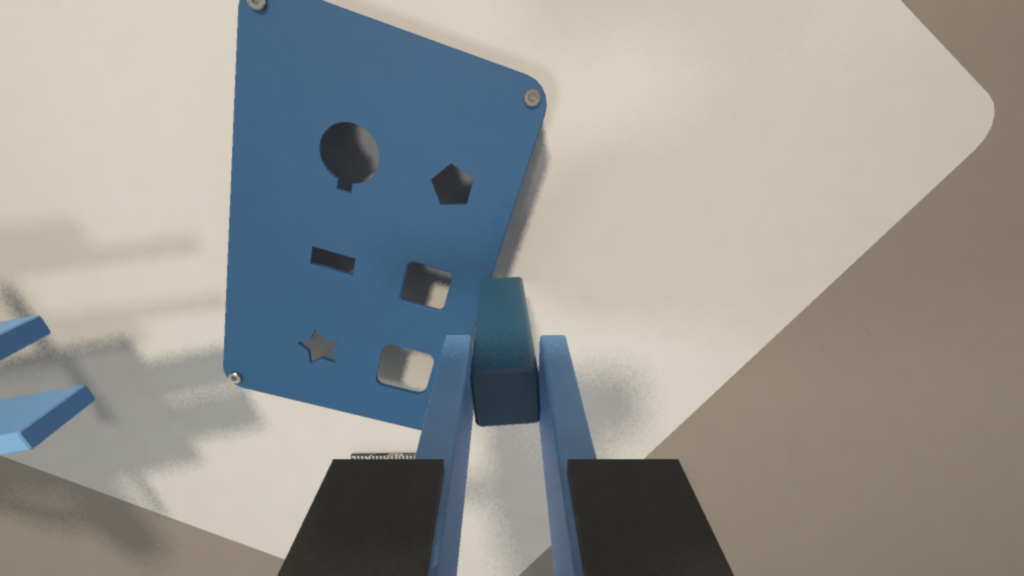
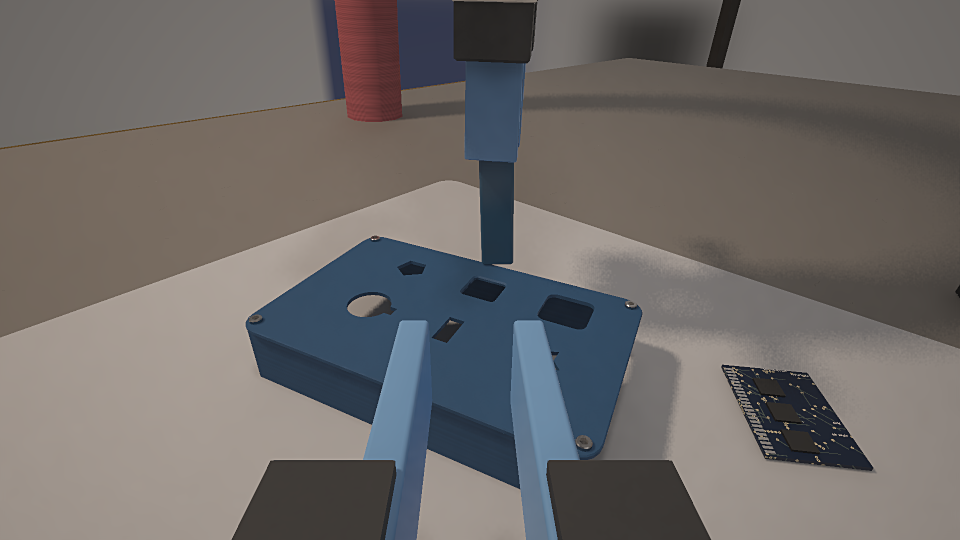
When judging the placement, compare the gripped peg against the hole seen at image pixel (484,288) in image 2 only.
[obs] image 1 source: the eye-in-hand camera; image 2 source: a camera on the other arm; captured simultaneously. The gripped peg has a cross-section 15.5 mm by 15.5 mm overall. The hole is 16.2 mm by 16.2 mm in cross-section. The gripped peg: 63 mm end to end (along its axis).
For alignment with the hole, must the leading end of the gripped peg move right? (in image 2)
no
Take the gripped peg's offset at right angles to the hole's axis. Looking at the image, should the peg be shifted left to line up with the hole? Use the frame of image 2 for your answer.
Yes
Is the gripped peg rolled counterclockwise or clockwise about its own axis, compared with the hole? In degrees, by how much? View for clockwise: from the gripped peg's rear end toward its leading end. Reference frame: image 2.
counterclockwise, 22 deg
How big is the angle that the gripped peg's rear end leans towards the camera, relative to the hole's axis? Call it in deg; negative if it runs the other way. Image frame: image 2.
-1
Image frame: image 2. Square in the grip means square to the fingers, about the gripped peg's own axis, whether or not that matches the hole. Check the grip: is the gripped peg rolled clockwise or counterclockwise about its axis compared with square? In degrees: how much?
counterclockwise, 4 deg
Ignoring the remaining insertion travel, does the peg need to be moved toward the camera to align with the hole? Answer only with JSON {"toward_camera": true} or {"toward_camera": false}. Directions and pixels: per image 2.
{"toward_camera": true}
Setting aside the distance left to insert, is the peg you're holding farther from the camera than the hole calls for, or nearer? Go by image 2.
Farther
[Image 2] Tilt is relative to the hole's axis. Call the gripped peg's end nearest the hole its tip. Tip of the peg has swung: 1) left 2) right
2
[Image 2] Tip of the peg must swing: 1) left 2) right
1
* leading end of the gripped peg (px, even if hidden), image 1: (502, 297)
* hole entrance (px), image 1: (426, 287)
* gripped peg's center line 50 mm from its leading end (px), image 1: (505, 369)
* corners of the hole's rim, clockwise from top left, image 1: (409, 261), (453, 274), (442, 312), (399, 300)
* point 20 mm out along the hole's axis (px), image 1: (415, 312)
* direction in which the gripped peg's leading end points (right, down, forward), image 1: [-0.02, -0.37, 0.93]
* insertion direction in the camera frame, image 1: [0.00, -0.42, 0.91]
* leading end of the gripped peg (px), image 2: (497, 257)
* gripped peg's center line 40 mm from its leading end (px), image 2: (497, 180)
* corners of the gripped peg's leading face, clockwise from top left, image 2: (484, 251), (511, 251), (511, 264), (482, 264)
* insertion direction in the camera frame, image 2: [-0.02, 0.86, 0.52]
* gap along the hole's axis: 0.7 mm
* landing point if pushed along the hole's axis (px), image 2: (497, 258)
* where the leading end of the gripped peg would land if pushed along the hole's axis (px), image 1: (502, 296)
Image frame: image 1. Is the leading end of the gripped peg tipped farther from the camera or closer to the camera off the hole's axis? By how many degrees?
farther, 3 deg
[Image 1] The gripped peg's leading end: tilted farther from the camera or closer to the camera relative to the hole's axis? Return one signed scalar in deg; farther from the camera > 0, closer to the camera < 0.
3
